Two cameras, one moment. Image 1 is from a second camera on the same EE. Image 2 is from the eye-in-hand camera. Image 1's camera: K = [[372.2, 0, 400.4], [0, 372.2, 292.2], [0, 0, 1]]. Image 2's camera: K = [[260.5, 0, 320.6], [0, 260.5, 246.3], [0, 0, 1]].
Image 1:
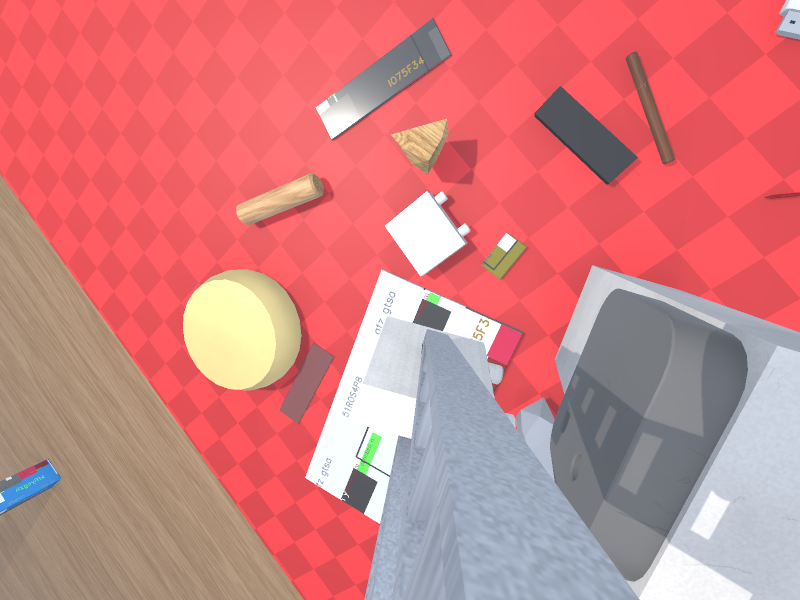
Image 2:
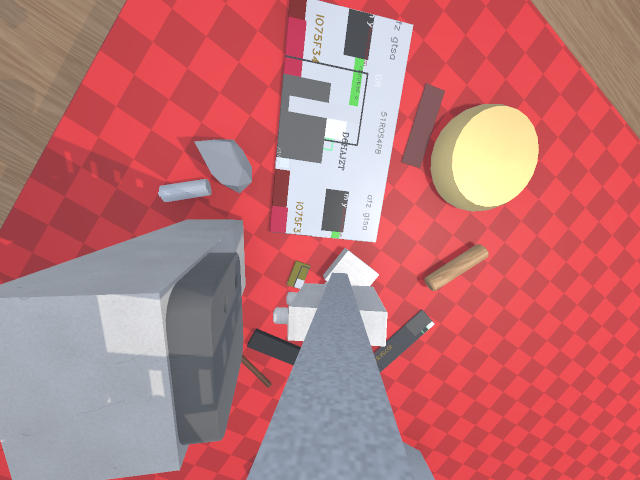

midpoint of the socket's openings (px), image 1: [569, 441]
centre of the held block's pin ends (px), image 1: [506, 398]
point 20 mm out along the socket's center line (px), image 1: [506, 416]
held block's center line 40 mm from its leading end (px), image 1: [384, 364]
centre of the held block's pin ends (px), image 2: [281, 305]
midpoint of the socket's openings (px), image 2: [231, 291]
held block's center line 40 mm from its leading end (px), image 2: [368, 310]
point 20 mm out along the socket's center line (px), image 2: [276, 289]
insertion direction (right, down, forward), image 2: [-0.99, 0.01, -0.15]
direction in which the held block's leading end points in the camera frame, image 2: [-1.00, -0.04, 0.07]
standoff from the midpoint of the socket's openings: 0.0224 m
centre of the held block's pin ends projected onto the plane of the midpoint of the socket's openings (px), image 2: [231, 307]
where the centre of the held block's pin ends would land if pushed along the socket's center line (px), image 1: [579, 427]
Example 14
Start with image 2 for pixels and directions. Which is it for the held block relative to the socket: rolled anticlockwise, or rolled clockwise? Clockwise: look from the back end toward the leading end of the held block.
clockwise
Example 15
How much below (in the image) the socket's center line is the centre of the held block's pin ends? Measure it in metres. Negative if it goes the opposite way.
0.0074
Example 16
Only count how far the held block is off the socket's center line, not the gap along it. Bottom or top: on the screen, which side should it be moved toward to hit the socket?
top
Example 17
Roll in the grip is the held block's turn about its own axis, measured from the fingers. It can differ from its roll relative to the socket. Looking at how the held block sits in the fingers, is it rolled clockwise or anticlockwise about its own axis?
clockwise
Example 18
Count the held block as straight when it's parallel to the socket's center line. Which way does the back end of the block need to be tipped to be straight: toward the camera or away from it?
The back end needs to be tipped away from the camera.
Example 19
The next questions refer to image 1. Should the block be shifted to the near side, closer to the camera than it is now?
No
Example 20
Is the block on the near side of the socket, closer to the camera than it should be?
Yes
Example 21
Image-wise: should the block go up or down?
Down
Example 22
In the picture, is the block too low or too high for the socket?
It's too high in the picture.
